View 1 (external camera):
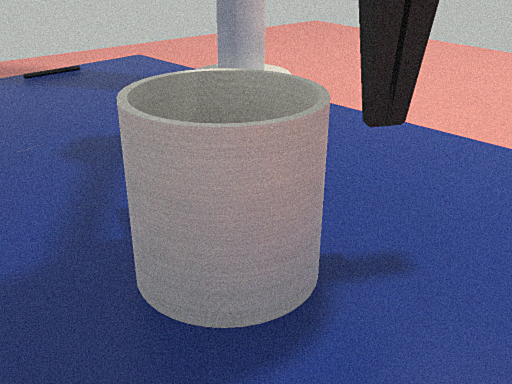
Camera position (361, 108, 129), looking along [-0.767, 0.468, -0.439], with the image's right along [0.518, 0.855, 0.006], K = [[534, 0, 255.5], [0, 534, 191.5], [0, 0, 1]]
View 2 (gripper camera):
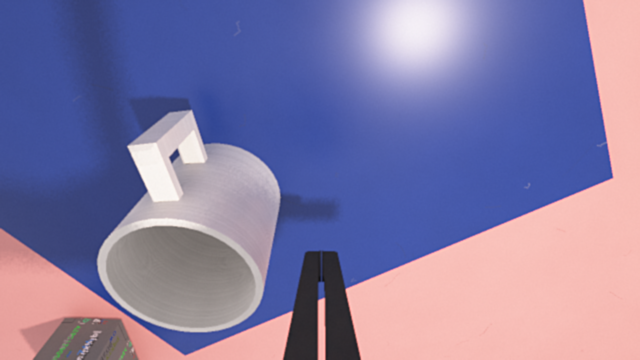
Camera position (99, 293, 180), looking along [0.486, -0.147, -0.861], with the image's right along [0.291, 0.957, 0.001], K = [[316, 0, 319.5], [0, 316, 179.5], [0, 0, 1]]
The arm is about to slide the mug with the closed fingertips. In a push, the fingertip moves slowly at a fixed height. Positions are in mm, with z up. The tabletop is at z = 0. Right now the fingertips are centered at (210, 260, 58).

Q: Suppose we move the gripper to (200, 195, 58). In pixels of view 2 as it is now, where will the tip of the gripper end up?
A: (199, 265)

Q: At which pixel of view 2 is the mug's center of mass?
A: (207, 216)

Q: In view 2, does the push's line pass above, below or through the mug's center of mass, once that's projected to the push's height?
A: Below it

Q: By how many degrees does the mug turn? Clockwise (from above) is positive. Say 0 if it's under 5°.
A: 24
